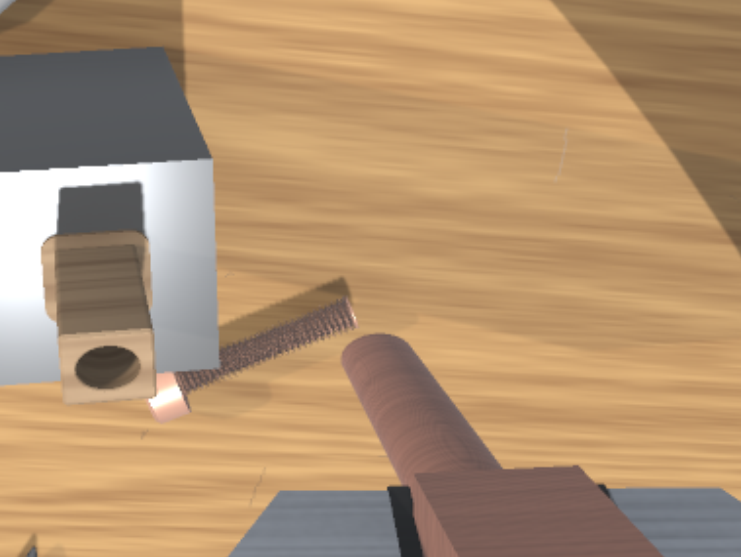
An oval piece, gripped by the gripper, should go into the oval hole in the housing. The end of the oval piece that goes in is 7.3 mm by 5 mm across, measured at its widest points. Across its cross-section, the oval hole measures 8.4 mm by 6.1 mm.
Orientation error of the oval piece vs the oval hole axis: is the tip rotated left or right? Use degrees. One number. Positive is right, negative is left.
2
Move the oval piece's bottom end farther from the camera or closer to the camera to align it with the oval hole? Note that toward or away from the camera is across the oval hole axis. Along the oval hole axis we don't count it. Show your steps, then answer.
Tip at (377, 358), oval hole at (108, 368)
Gap along the axis ≈ 37.7 mm
Pushed straight in, it lands at (307, 235)
Its miss has a component of 66.5 px closer to the camera
Scale that way ≈ 7.28 px/mm
Offset = 66.5 / 7.28 = 9.1 mm
Answer: Farther
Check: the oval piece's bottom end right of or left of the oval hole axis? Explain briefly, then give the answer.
Tip at (377, 358), oval hole at (108, 368)
Gap along the axis ≈ 37.7 mm
Pushed straight in, it lands at (307, 235)
Its miss has a component of 230.2 px right
Scale that way ≈ 7.9 px/mm
Offset = 230.2 / 7.9 = 29.1 mm
Answer: Right
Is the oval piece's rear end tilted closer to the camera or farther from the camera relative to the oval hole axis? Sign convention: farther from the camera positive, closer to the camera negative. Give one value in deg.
-12
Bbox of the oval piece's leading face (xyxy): [341, 333, 413, 382]
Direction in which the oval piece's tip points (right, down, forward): [-0.01, -0.19, 0.98]
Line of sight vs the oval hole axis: 25°
